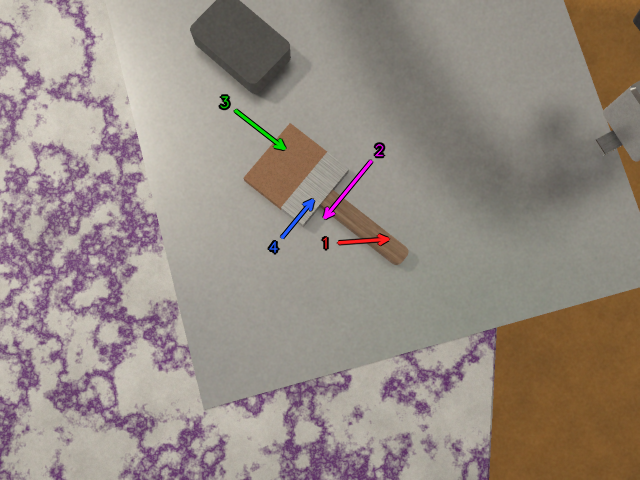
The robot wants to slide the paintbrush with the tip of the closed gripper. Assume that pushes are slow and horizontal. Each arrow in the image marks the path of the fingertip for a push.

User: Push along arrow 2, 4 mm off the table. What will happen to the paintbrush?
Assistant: It slides, and turns clockwise by about 30° (seen from above).
